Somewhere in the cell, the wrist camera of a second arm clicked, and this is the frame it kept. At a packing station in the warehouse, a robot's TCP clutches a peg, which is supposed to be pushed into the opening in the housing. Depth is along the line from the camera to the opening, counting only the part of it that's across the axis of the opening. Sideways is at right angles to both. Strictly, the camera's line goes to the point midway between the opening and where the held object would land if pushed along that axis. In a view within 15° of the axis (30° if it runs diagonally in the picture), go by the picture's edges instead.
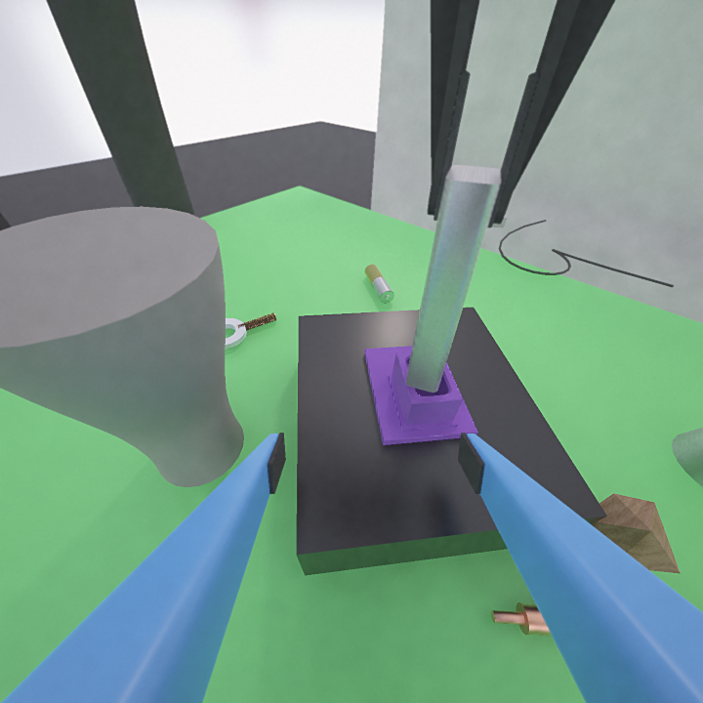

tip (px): [424, 372]
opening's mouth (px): [427, 374]
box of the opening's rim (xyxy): [405, 354, 451, 395]
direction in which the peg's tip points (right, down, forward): [-0.02, 0.76, 0.65]
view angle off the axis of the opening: 43°
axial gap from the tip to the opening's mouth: 3 mm
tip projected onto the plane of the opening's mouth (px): [423, 376]
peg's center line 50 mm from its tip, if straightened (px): [451, 280]
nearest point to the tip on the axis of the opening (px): [428, 369]
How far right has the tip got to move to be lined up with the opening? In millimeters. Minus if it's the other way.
1
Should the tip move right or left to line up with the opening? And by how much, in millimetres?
right, 1 mm
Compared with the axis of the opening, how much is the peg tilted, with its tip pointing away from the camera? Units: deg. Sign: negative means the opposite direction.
-4
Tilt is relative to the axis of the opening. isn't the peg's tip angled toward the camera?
yes
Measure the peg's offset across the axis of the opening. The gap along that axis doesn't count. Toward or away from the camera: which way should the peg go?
Away from the camera
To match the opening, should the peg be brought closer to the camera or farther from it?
Farther
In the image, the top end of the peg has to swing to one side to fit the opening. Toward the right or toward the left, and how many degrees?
Toward the right, 2°
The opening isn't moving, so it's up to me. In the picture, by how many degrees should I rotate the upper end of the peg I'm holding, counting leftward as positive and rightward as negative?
-2°
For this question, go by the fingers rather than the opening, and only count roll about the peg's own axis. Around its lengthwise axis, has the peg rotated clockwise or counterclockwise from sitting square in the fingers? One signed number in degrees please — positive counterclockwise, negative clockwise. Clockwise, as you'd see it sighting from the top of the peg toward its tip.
0
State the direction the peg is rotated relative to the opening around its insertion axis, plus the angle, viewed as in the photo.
clockwise, 26°
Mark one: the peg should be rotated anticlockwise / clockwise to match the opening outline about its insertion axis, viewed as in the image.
anticlockwise
